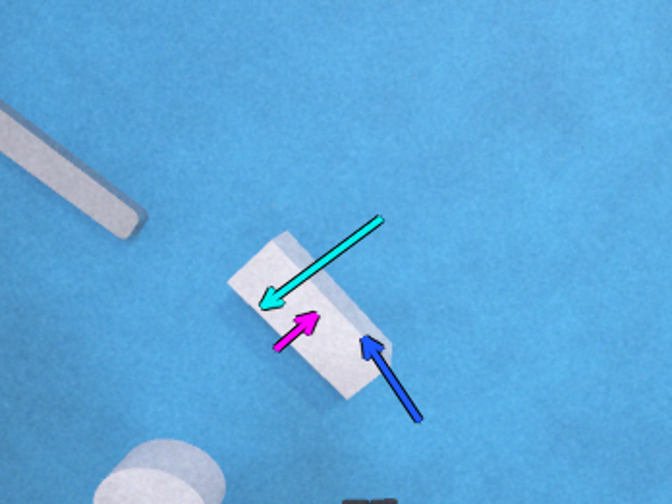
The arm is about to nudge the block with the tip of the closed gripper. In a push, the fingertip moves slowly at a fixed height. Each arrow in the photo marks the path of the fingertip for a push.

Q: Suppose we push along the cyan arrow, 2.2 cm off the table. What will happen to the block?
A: It slides, and turns counterclockwise by about 40° (seen from above).
